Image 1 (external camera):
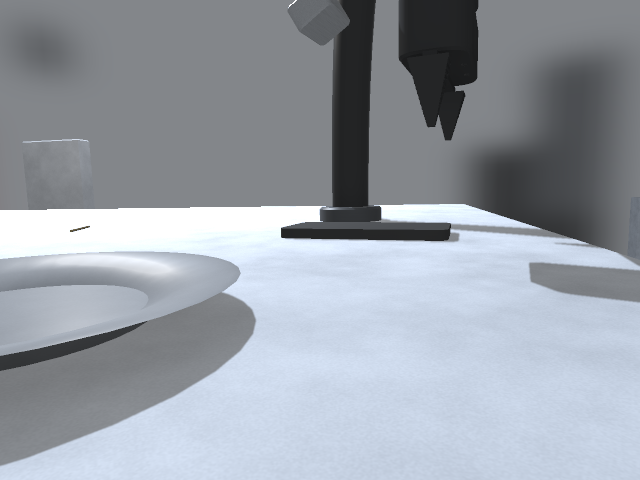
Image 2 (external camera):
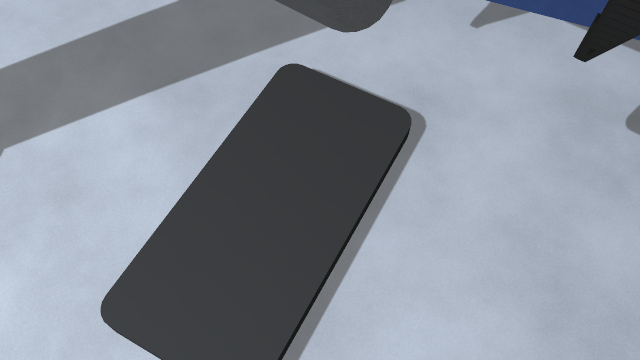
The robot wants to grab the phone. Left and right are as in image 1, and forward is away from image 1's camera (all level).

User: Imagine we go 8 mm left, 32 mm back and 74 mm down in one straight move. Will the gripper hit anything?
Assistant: No.
